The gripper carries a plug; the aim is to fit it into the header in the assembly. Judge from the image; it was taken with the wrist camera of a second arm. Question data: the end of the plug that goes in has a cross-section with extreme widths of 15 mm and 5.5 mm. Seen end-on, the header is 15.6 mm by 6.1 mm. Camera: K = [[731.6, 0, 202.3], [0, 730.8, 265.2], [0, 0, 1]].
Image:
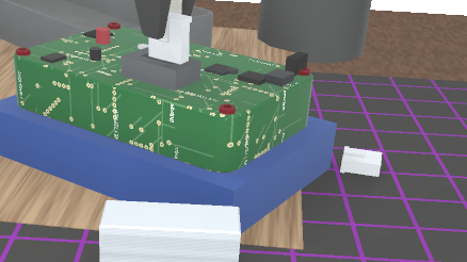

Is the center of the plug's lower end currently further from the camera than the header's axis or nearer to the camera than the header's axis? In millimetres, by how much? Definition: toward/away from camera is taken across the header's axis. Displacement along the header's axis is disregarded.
1.5 mm nearer
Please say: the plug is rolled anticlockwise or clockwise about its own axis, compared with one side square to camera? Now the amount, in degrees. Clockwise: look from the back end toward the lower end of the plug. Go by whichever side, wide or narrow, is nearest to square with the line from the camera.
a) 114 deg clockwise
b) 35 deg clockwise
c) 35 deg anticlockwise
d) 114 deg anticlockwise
b
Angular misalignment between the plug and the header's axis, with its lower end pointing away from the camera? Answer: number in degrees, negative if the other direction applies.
2
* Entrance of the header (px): [160, 58]
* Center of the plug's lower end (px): [168, 59]
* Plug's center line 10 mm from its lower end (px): [168, 33]
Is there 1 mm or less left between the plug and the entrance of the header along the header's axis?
Yes
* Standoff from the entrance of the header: 0.3 mm
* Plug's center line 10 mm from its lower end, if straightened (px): [169, 32]
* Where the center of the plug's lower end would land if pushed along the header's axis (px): [168, 59]
